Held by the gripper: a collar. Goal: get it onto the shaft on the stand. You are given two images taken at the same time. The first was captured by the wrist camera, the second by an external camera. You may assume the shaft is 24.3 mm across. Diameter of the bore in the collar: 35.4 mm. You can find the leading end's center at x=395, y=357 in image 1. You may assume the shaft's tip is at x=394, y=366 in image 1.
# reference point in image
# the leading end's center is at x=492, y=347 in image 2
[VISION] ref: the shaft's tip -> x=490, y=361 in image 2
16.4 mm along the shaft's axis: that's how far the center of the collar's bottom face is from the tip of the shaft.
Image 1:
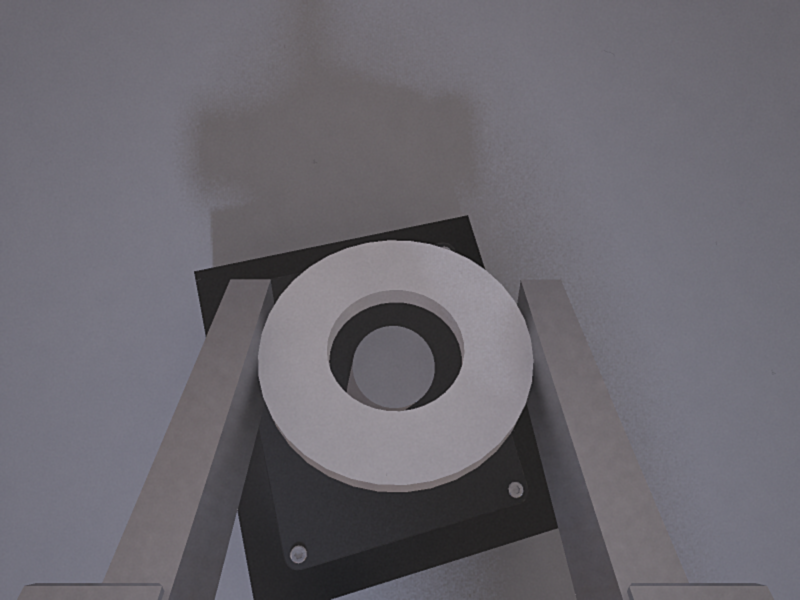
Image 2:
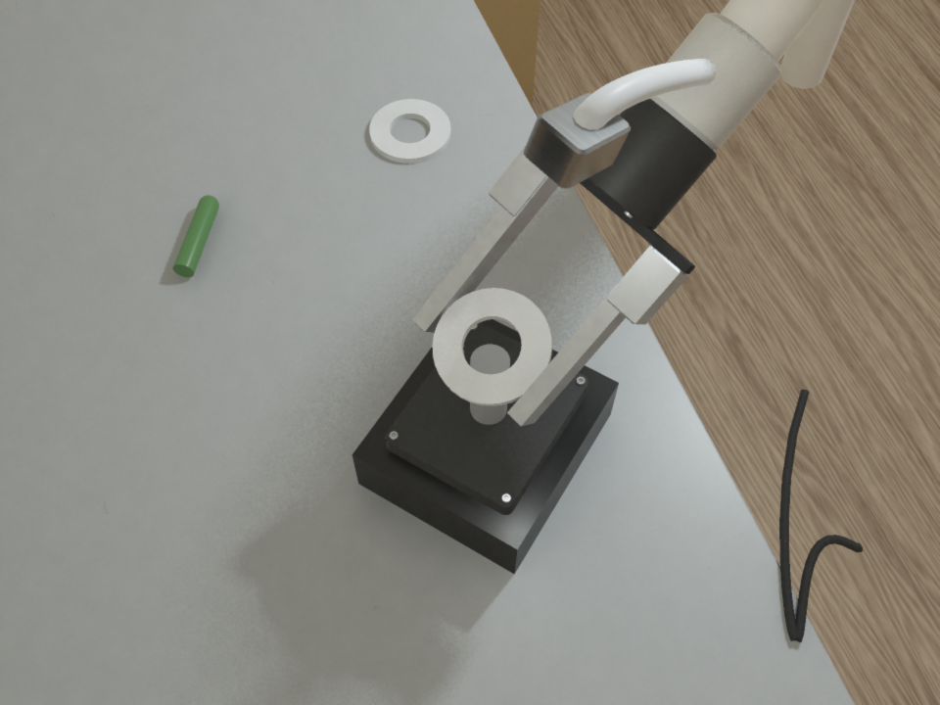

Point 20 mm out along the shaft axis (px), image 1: x=402, y=353
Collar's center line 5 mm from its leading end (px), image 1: x=395, y=348
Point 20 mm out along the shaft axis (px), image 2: x=490, y=343
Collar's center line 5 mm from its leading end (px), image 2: x=491, y=345
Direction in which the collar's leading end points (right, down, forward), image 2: [0.14, 0.26, 0.96]
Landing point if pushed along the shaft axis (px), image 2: x=492, y=362
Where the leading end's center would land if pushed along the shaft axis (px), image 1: x=389, y=367
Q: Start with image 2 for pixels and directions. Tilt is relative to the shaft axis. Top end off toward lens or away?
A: toward
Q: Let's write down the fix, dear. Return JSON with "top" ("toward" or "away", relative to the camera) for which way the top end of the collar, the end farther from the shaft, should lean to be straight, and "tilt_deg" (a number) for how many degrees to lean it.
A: {"top": "away", "tilt_deg": 17.0}
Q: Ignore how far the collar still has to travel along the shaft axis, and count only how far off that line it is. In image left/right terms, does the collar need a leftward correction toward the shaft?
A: Yes
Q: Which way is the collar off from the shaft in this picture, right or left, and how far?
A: Right, 1.2 mm
